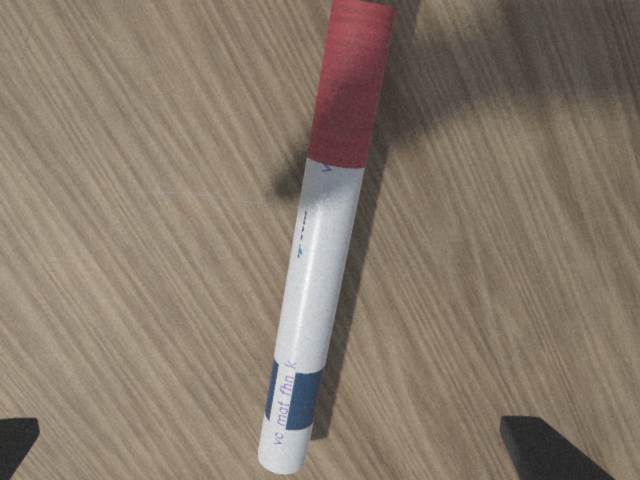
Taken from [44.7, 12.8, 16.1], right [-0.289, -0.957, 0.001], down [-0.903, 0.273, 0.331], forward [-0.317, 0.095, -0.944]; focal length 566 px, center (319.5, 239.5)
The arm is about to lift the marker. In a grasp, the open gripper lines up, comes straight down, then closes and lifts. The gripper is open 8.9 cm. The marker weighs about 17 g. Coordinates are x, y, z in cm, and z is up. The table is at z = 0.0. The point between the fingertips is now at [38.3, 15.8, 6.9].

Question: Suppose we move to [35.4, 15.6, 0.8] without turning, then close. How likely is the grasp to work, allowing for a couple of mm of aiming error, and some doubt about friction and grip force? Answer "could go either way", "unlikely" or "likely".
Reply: likely

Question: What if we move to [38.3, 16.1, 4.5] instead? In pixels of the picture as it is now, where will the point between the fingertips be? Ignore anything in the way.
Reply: [266, 361]
